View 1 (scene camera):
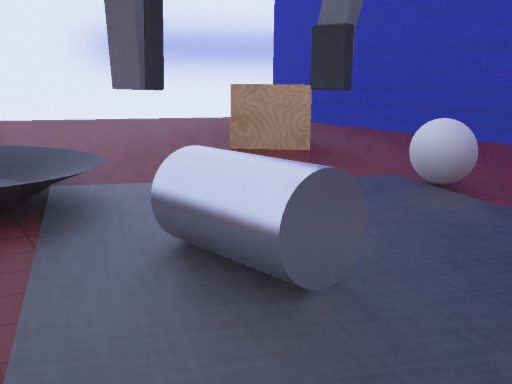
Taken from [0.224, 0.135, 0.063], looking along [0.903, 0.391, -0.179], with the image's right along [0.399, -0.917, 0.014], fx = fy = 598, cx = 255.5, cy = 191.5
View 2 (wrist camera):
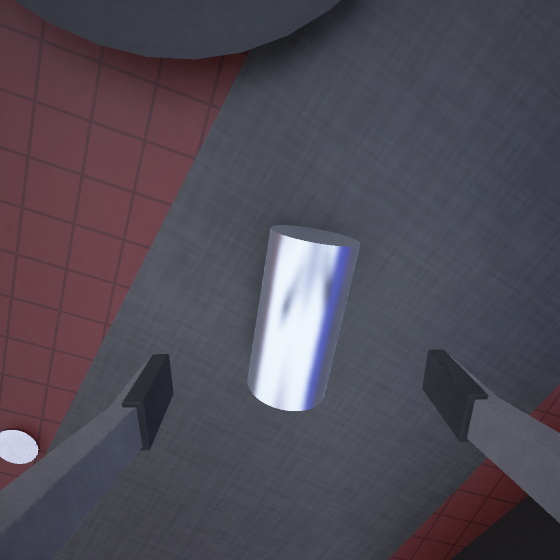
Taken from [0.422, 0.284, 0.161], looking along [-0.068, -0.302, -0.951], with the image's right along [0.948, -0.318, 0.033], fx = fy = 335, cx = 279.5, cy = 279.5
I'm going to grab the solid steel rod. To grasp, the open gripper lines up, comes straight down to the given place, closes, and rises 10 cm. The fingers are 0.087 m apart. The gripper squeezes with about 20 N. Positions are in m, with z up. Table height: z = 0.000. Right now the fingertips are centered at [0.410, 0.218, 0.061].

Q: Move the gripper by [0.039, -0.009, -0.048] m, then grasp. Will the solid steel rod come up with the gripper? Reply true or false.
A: false
